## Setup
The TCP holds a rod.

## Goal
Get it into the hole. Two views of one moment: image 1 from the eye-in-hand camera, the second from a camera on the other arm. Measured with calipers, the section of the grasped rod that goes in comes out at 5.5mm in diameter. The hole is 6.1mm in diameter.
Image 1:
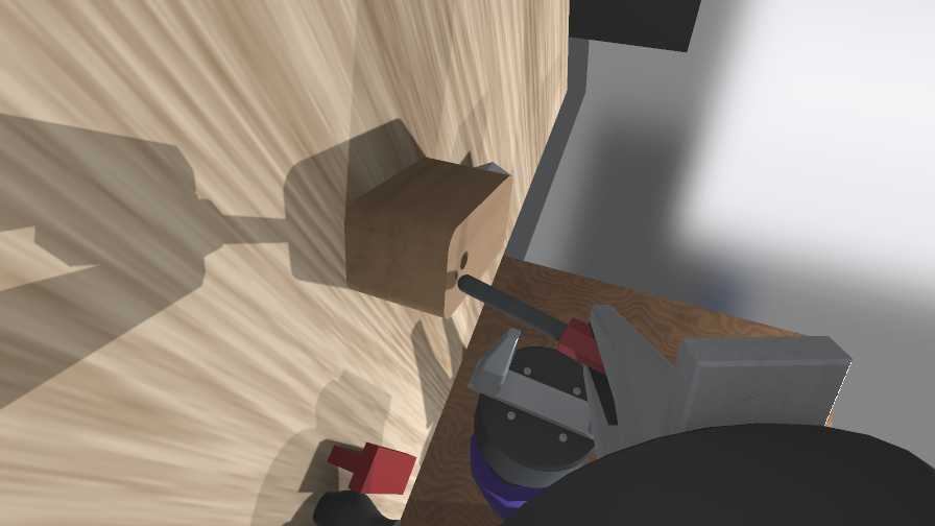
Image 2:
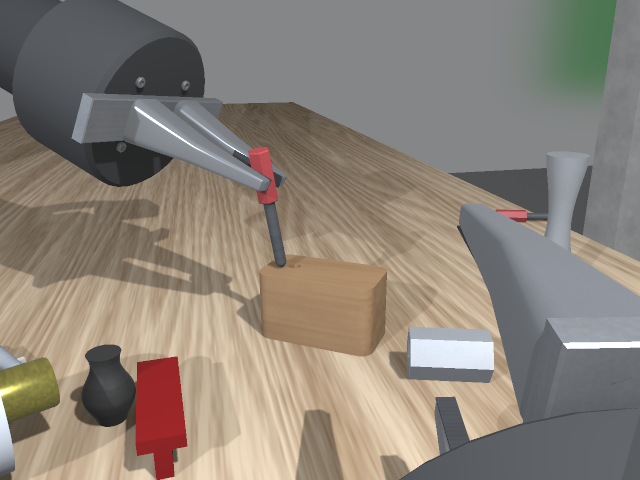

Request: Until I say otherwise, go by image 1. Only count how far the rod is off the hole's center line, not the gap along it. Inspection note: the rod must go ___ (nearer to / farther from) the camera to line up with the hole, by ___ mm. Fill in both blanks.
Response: Farther from, 2.2 mm
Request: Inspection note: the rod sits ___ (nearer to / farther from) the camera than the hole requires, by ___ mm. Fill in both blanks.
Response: Nearer to, 2.2 mm
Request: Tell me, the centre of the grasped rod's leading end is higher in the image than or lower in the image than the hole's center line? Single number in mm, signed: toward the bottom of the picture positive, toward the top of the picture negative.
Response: 6.2
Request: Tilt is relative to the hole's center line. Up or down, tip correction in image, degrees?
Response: Down 11°
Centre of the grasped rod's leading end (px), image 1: (458, 279)
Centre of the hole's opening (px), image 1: (464, 260)
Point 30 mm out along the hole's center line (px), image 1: (559, 286)
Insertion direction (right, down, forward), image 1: [-0.92, -0.25, 0.29]
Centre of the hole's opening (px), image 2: (294, 266)
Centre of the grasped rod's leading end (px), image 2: (281, 266)
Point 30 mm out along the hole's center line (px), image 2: (293, 207)
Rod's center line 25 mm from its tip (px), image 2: (272, 220)
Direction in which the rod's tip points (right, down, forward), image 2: [0.15, 0.90, 0.42]
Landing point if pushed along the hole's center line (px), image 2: (281, 267)
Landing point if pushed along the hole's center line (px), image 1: (456, 279)
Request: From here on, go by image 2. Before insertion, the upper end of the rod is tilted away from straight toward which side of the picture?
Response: Left
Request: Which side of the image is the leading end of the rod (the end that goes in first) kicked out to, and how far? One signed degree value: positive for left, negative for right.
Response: -9°
